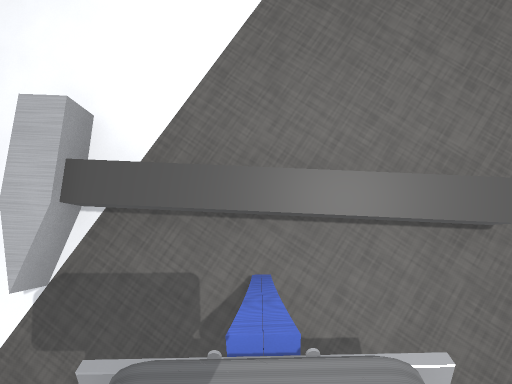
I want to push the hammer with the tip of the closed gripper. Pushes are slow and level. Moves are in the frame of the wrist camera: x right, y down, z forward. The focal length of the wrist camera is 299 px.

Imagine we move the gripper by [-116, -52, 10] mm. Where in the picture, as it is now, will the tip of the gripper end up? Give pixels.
[64, 184]

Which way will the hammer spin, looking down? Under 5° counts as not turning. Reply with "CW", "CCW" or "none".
none

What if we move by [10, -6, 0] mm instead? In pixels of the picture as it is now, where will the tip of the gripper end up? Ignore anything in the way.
[279, 267]
